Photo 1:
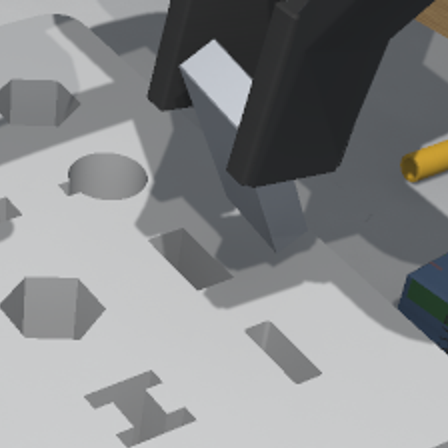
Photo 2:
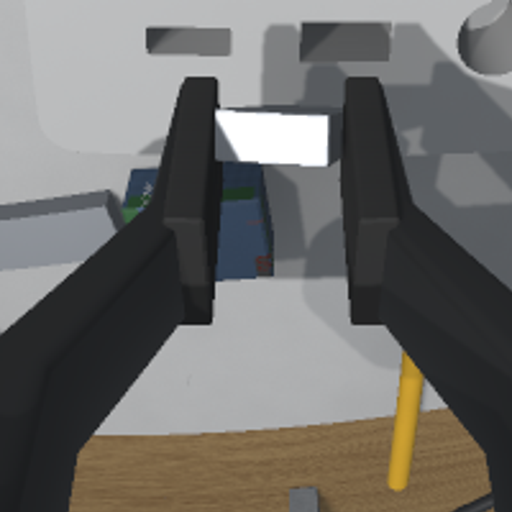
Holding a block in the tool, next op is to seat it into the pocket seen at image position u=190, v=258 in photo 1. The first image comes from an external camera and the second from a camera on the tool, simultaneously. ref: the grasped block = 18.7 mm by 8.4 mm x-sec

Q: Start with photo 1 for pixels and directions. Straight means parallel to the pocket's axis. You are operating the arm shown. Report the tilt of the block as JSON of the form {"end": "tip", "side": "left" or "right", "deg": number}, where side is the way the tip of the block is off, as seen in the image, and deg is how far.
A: {"end": "tip", "side": "right", "deg": 14.0}
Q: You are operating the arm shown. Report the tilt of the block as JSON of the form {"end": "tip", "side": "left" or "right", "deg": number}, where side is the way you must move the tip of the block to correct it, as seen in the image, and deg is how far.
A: {"end": "tip", "side": "left", "deg": 14.0}
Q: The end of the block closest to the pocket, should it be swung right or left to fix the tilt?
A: It should be swung left.
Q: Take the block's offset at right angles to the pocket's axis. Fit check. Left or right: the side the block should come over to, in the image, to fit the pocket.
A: Left
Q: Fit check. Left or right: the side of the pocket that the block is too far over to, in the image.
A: Right
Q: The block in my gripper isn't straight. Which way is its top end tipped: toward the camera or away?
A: Toward the camera.
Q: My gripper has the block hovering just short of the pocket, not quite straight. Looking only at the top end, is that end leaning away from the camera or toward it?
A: Toward the camera.
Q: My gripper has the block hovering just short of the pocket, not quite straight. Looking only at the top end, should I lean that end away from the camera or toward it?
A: Away from the camera.
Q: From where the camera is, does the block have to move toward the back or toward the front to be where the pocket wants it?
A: front
